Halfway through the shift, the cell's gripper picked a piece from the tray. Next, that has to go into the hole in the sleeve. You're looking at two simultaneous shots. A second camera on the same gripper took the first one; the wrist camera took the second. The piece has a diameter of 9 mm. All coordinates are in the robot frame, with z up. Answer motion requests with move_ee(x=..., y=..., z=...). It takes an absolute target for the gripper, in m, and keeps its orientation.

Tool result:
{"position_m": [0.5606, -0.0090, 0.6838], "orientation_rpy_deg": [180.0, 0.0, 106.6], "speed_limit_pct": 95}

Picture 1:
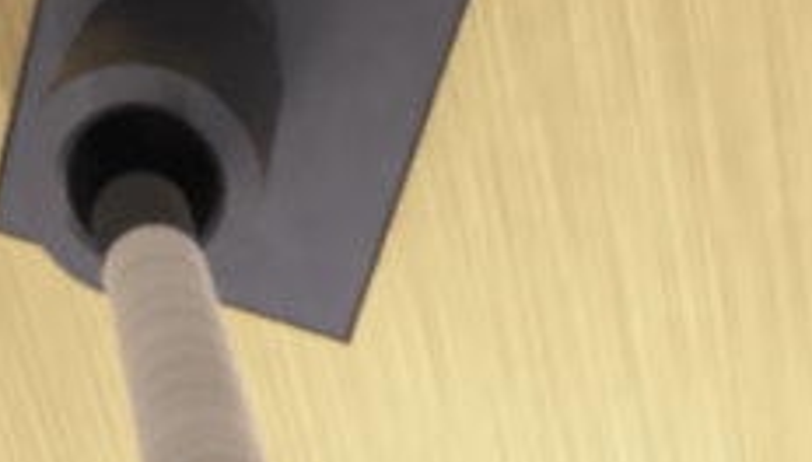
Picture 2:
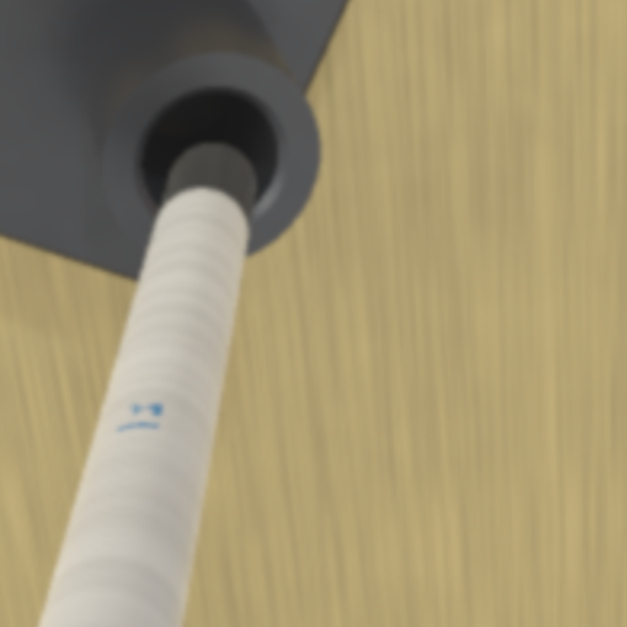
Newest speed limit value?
95%
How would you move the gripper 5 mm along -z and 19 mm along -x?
move_ee(x=0.5416, y=-0.0090, z=0.6788)
